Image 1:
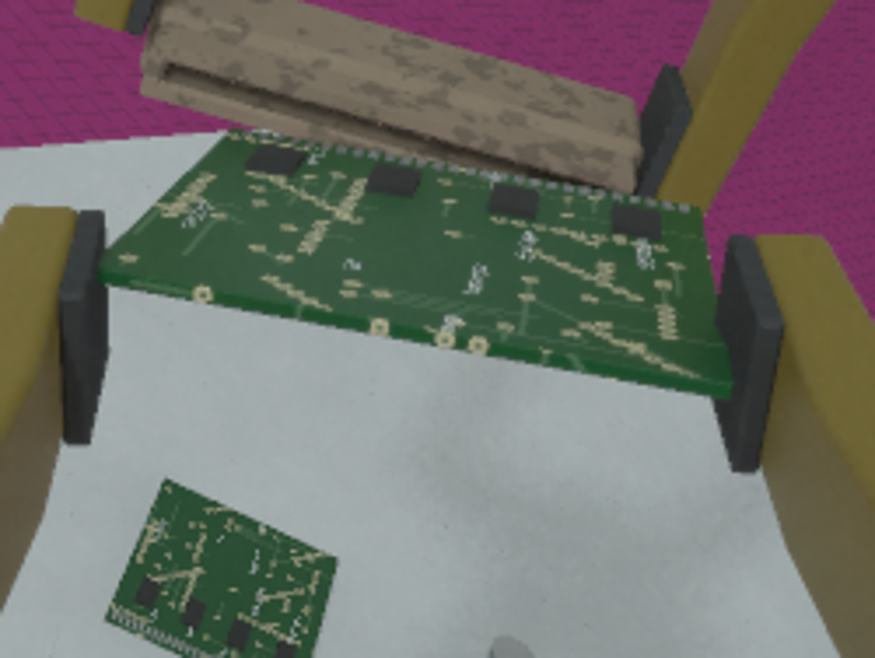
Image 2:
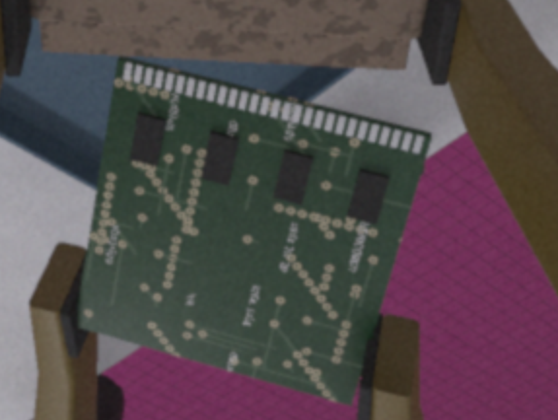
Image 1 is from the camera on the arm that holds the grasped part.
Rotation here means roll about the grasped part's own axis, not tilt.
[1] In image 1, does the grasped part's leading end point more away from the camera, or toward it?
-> away

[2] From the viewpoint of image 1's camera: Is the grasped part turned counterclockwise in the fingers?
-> no

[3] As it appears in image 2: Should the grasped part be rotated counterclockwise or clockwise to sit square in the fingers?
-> clockwise
